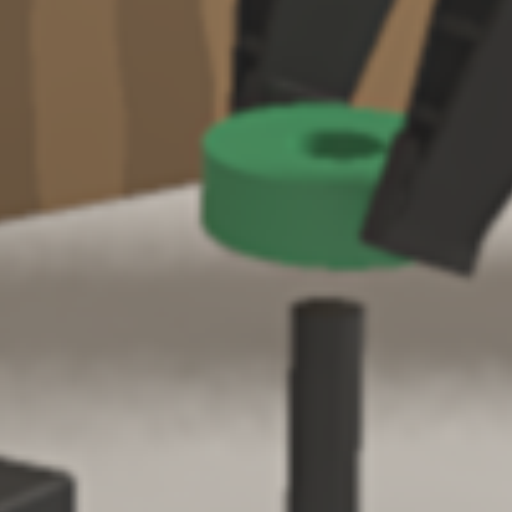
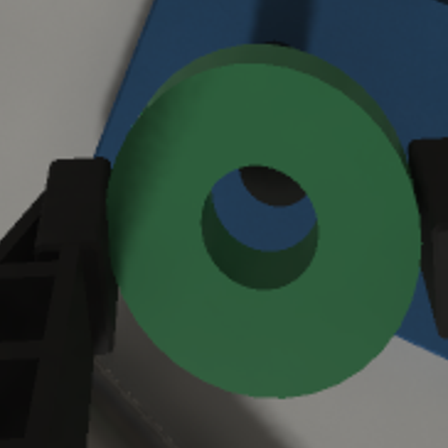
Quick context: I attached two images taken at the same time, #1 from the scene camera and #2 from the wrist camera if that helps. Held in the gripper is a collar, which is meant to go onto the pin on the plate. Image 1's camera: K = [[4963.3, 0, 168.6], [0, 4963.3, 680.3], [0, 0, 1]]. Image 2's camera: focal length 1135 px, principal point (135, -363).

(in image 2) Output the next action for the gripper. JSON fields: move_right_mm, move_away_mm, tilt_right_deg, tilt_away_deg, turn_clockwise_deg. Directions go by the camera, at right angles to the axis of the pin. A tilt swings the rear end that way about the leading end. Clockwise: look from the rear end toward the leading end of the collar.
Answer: {"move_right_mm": 1.4, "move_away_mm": 0.0, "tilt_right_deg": 4, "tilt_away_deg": 0, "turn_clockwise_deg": 0}
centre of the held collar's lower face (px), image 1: (333, 228)
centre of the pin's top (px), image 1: (327, 307)
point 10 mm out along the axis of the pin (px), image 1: (329, 231)
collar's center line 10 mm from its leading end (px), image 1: (337, 151)
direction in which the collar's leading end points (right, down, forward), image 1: [-0.03, 0.92, 0.40]
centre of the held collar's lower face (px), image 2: (265, 193)
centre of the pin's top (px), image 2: (277, 165)
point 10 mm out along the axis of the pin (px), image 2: (278, 192)
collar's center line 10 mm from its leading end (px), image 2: (259, 224)
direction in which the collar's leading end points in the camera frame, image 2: [0.18, 0.15, 0.97]
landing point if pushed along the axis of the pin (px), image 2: (265, 165)
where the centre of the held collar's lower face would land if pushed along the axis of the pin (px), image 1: (331, 310)
